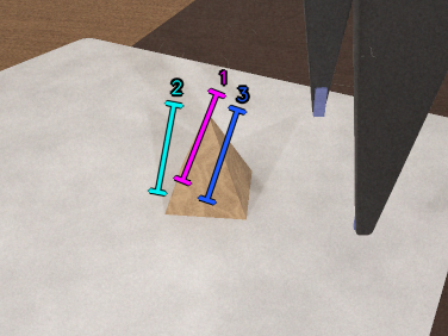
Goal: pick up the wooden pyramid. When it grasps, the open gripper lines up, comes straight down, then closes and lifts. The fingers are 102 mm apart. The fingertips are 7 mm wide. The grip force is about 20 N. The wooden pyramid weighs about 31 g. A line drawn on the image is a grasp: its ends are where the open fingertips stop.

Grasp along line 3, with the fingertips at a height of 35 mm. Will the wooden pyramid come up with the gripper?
Yes.
